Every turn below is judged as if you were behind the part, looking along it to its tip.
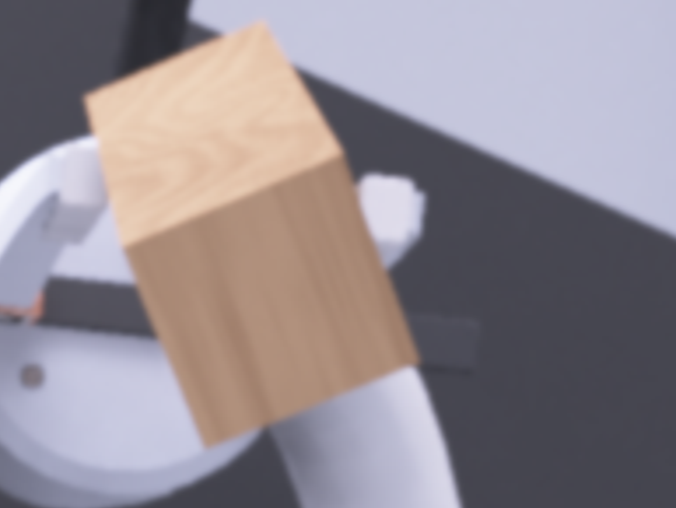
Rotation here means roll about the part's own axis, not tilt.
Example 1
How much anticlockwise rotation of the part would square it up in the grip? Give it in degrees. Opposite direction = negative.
30
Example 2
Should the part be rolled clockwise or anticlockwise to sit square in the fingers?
Anticlockwise
